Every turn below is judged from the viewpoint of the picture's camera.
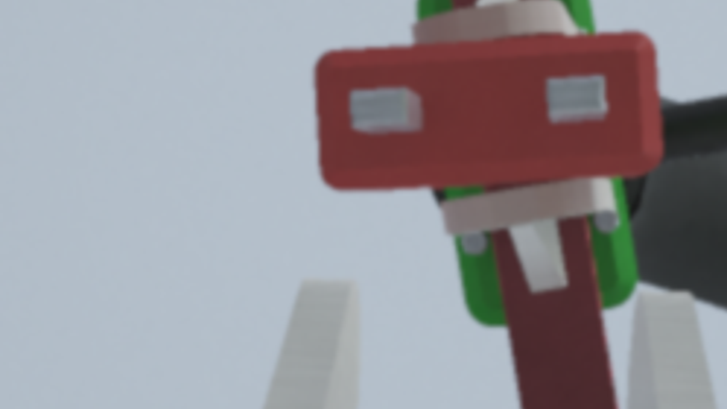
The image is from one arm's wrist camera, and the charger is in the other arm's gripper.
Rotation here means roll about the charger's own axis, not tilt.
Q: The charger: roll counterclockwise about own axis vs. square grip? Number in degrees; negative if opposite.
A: -6
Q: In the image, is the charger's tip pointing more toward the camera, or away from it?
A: Toward
